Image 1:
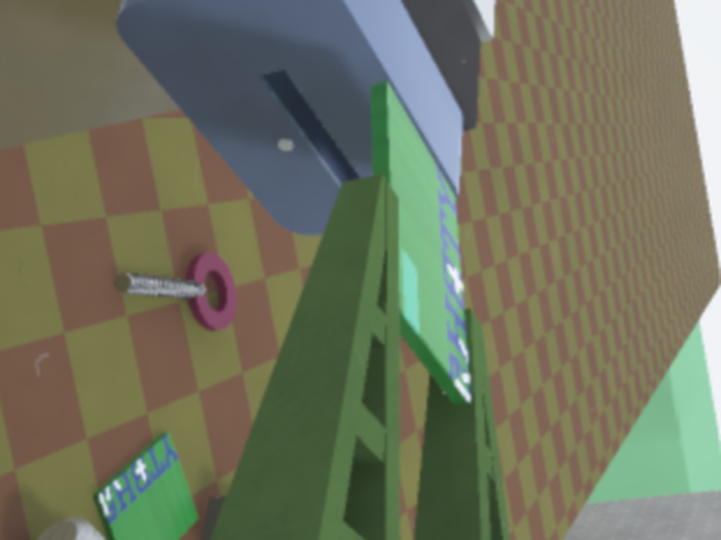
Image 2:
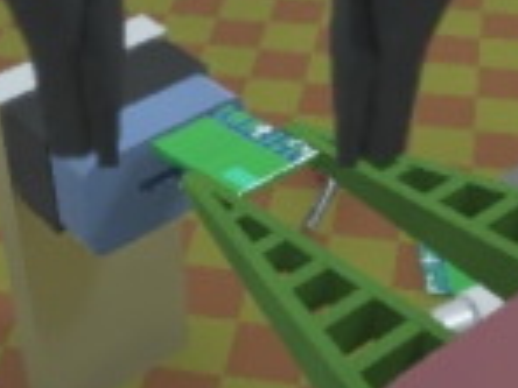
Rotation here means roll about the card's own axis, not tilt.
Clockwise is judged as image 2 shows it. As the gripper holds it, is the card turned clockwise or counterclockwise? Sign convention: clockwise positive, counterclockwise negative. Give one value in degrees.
0

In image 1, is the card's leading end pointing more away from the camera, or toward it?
away

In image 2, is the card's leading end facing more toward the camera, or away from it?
away
